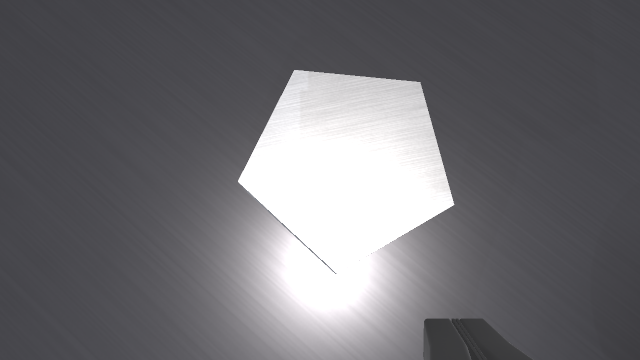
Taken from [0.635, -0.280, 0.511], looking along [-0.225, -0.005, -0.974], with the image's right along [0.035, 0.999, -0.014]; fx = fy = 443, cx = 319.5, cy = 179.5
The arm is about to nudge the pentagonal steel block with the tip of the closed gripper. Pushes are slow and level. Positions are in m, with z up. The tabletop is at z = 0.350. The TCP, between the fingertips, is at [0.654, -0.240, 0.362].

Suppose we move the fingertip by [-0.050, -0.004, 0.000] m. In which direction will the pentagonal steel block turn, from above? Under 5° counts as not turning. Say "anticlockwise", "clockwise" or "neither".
anticlockwise
